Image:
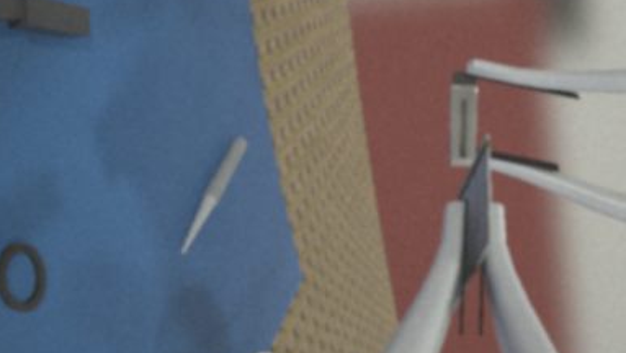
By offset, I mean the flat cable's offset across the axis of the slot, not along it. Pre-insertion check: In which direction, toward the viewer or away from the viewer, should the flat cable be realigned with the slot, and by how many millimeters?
Away from the viewer, 1.1 mm
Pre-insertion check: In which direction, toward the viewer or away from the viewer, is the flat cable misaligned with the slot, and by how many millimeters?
Toward the viewer, 1.1 mm
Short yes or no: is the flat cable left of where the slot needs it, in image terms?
No
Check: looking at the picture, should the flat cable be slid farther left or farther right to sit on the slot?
Farther left
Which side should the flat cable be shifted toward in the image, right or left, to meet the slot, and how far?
Left, 4.0 mm
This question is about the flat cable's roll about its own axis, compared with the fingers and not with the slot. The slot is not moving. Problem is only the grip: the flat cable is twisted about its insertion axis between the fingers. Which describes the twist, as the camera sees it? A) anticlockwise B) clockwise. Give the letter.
B
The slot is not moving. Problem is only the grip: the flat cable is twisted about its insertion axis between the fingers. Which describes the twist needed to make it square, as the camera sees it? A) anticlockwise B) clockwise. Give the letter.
A
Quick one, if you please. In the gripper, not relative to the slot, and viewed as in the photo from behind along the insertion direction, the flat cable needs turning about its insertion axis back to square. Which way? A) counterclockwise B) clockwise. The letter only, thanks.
A
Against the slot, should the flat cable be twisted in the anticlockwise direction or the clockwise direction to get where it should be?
anticlockwise
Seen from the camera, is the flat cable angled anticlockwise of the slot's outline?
No
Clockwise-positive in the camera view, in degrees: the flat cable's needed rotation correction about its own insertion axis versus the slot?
-22.5°
